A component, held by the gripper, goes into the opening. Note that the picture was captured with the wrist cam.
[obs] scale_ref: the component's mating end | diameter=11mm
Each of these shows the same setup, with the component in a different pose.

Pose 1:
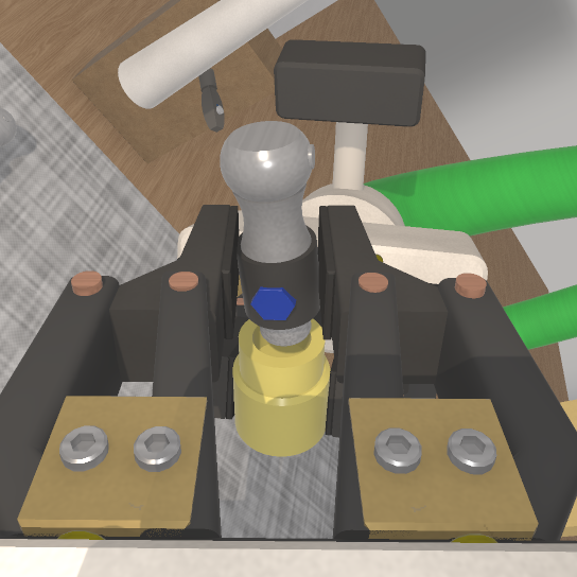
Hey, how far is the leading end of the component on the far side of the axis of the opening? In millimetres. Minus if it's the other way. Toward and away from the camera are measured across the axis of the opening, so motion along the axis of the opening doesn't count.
+1.8
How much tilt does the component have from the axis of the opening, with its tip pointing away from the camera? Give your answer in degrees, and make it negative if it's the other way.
+2
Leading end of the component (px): [285, 328]
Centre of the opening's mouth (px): [281, 336]

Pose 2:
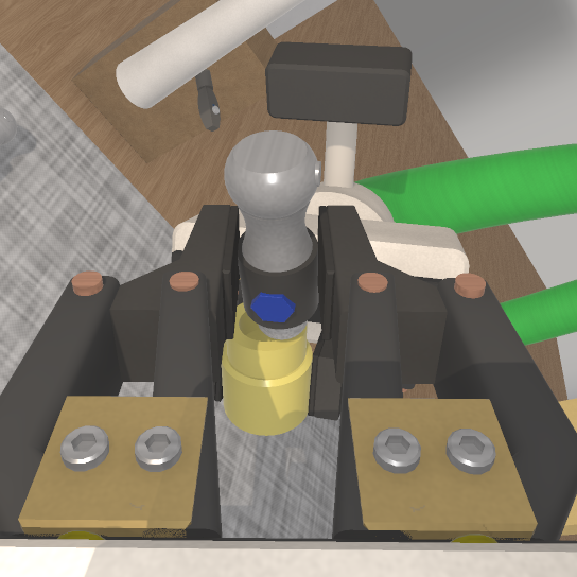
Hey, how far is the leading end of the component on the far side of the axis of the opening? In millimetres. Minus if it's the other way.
-2.9
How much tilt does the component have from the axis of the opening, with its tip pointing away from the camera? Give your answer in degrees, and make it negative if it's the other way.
+11
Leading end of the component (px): [282, 320]
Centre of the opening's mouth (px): [266, 322]

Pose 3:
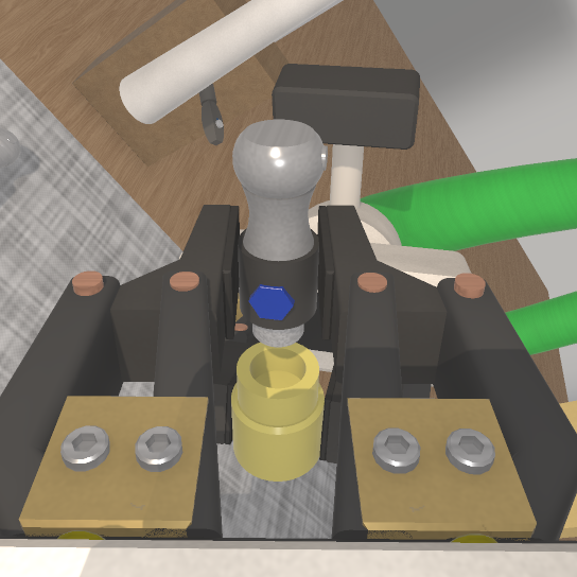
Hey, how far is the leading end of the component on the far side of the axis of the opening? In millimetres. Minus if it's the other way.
0.0
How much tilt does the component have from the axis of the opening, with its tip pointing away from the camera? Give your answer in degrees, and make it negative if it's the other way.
0
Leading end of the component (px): [278, 330]
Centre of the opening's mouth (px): [277, 367]

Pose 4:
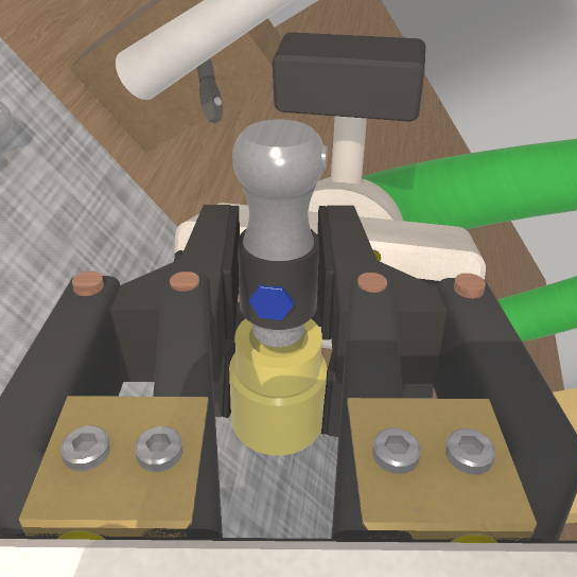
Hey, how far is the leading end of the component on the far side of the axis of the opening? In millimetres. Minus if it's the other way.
+1.6
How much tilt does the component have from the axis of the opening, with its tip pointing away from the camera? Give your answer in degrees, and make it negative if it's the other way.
-1
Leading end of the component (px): [278, 330]
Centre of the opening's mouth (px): [278, 336]

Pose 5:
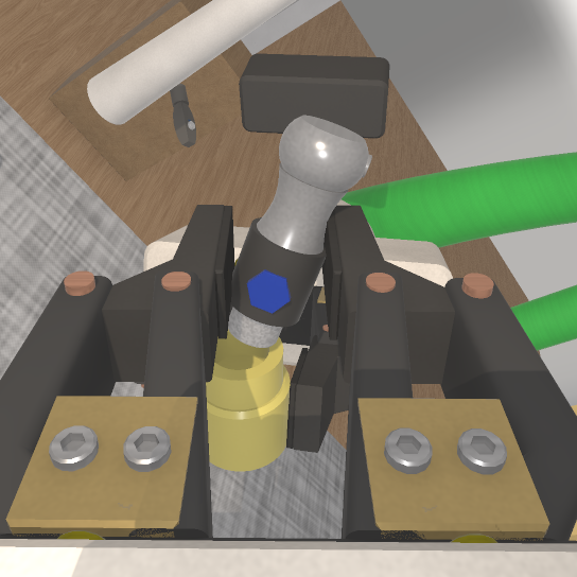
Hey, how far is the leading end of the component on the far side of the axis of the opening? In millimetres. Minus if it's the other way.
-0.2
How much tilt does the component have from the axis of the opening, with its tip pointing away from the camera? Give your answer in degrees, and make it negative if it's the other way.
-8
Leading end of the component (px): [251, 332]
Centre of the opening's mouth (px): [239, 349]

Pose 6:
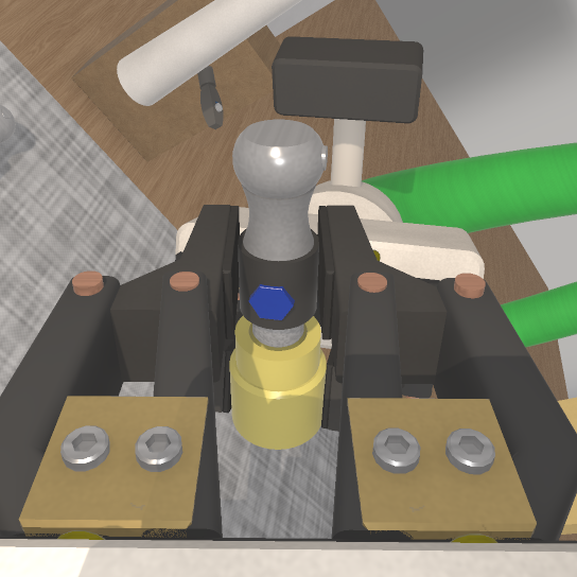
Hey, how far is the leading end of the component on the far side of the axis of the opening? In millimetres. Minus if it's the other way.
-0.1
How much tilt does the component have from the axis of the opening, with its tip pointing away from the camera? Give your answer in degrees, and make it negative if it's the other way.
0
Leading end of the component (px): [278, 330]
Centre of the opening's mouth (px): [278, 330]
